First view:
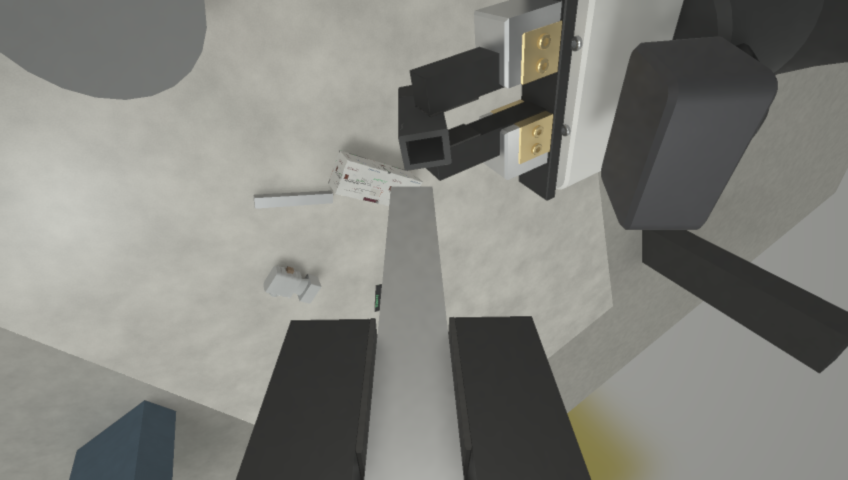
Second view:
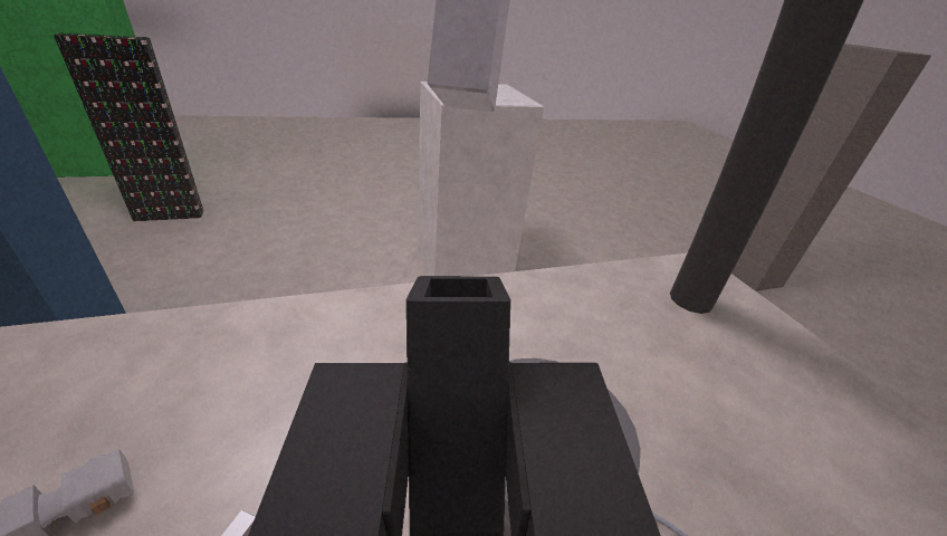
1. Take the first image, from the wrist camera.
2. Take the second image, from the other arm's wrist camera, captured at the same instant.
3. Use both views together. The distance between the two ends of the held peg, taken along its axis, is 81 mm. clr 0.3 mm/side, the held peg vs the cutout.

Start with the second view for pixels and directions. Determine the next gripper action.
Swing the held peg's tail end 7° left, pivoting on its tip. Turn it 9° counterclockwise, as seen from its tail end. Shift the held peg 5.5 mm to the near side. Then push it straight in.
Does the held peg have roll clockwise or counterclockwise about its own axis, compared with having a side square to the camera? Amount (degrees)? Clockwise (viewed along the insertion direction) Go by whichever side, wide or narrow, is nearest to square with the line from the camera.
clockwise, 10°
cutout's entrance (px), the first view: [425, 150]
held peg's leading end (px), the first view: [411, 198]
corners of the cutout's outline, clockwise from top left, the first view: [405, 141], [441, 135], [444, 159], [410, 164]
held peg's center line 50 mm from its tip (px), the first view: [412, 336]
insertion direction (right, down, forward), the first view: [-0.05, -0.68, 0.73]
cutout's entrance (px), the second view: [458, 287]
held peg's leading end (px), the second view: [463, 100]
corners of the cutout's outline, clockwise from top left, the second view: [430, 278], [486, 278], [492, 297], [424, 296]
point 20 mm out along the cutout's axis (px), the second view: [459, 146]
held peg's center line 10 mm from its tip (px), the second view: [472, 28]
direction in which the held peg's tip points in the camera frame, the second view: [-0.13, 0.98, 0.16]
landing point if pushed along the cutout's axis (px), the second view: [461, 279]
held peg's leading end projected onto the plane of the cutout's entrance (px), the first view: [409, 151]
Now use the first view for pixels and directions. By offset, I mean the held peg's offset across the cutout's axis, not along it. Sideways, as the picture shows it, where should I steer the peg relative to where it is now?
Further right
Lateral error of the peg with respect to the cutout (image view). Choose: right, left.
Left
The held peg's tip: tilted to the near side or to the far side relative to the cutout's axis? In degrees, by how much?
far side, 7°
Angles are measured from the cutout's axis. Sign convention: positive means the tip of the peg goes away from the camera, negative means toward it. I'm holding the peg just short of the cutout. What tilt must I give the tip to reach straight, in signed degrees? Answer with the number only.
-7
